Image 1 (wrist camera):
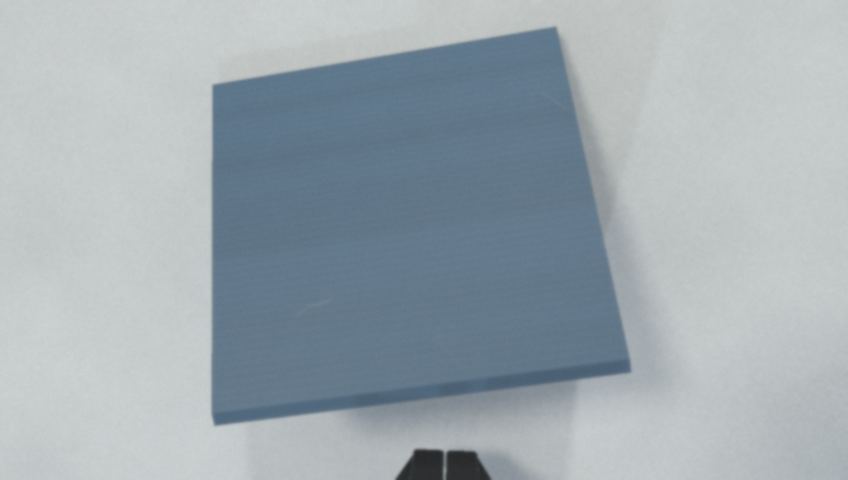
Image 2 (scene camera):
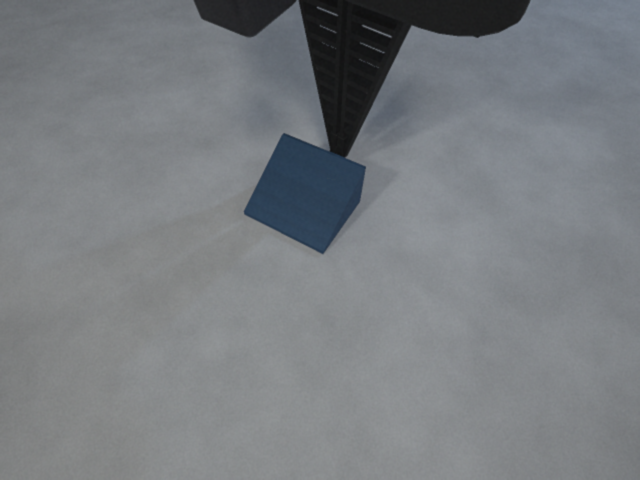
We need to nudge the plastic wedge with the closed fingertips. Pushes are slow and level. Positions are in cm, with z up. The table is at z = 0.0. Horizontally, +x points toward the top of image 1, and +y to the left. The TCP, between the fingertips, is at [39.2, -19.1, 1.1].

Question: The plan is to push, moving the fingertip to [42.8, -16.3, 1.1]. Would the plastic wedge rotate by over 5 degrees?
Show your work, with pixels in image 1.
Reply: The push goes from [444, 469] to [275, 262].
In image 1, it goes mostly up.
The center of mass is at [407, 246].
The push's line passes left of the center of mass.
Pushing up, left of the center of mass, turns it clockwise.
Answer: Yes

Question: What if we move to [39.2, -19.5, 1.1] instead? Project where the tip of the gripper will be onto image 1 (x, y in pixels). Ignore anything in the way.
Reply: [468, 469]
